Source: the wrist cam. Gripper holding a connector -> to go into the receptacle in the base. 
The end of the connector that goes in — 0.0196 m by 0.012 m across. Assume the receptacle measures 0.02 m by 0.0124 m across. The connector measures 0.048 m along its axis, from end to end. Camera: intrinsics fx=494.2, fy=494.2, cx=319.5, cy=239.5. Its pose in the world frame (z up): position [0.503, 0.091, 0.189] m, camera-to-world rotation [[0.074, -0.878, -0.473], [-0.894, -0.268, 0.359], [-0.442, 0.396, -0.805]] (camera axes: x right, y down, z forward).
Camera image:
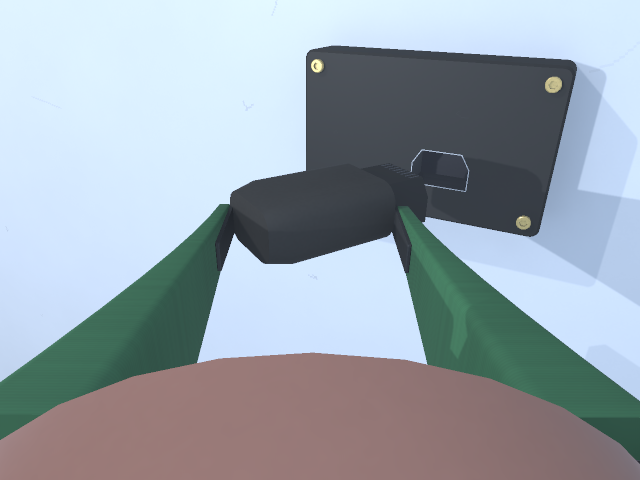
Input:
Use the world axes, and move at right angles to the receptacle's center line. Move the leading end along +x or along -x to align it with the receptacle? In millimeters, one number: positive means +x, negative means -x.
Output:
-6
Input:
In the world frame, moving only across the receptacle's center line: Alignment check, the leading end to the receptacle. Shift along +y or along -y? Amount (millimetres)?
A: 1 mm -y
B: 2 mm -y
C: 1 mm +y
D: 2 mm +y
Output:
A
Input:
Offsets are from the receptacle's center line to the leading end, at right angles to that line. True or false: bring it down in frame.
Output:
True
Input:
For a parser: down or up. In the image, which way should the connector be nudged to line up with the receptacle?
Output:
down
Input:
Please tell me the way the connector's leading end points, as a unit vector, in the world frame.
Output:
[0.04, -0.52, -0.85]
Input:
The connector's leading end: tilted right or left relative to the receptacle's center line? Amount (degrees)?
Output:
32 degrees right
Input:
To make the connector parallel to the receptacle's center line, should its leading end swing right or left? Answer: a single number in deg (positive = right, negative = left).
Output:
-32
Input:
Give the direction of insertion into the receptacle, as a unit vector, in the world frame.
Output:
[0.00, 0.00, -1.00]
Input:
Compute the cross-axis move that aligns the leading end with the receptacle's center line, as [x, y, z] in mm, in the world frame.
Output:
[-6.4, -0.8, 0.0]
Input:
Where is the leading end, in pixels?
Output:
(404, 189)
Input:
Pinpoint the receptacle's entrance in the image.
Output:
(439, 169)
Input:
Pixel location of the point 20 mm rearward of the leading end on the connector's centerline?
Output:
(345, 203)
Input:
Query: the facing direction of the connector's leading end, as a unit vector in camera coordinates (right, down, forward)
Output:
[0.85, -0.23, 0.48]
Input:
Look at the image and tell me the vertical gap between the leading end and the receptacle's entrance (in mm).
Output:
42
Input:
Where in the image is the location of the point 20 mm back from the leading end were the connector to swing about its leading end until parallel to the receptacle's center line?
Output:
(379, 214)
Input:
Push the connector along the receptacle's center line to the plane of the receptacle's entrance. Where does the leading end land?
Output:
(440, 152)
